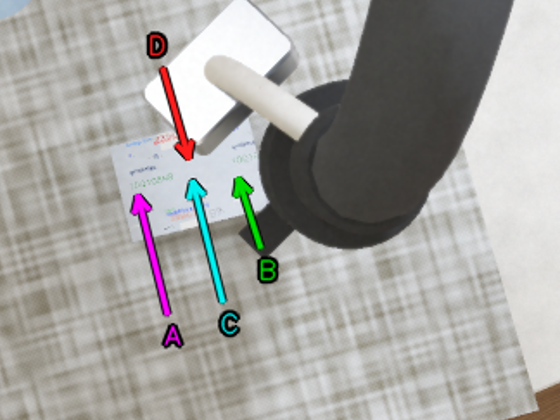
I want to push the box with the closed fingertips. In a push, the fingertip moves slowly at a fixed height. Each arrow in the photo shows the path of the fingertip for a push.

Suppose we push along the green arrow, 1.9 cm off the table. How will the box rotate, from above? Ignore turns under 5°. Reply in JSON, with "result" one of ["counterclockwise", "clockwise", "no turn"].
{"result": "counterclockwise"}
